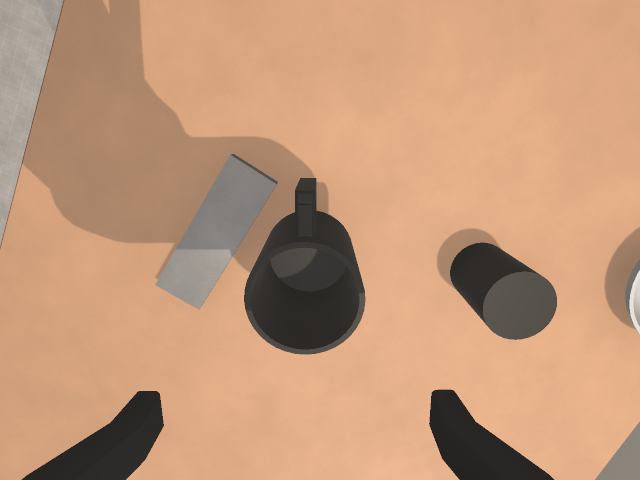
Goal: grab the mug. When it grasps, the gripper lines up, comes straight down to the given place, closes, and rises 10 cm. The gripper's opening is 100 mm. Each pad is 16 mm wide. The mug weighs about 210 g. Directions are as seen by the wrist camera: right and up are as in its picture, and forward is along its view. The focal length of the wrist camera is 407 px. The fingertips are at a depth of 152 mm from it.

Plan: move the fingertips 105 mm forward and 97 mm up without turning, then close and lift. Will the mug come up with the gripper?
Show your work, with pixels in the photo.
Open fingertips: (227, 187) and (385, 186)
Their height above the table: 66 mm
Way in: clear.
The fingers overlap it by 20 mm from their tips.
Width at the pads: 11 mm
Once gripped, the pads press on it head-on.
Weight: about 210 g
Center of mass: (307, 261), 54 mm horizontally from the middle of where it's gripped
The pads can hold that.
Answer: Yes

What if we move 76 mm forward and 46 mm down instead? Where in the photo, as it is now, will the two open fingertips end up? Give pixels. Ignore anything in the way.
(214, 436) and (393, 435)

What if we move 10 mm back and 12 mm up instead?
(151, 387) and (437, 385)

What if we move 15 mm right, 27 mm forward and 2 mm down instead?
(219, 389) and (447, 388)
